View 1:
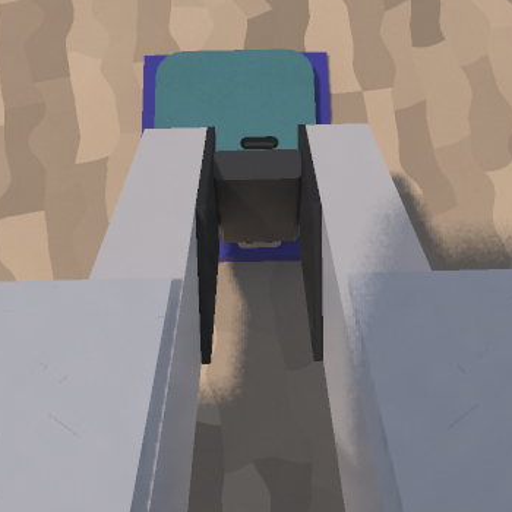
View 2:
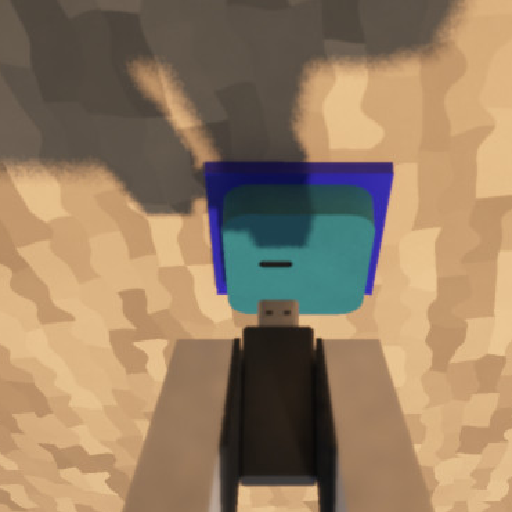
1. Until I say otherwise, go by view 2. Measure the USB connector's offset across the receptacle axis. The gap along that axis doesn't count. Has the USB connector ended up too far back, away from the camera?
No
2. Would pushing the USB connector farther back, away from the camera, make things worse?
No
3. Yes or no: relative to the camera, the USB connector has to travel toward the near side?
No
